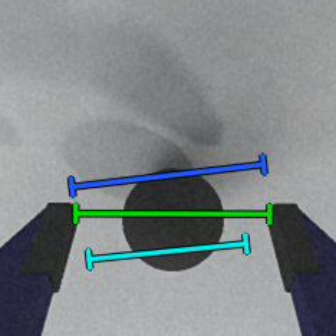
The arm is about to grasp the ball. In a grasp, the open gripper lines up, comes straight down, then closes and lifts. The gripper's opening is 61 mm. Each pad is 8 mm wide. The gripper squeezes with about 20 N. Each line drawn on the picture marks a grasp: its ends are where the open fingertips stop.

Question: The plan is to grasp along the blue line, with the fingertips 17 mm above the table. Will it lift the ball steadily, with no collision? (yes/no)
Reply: no
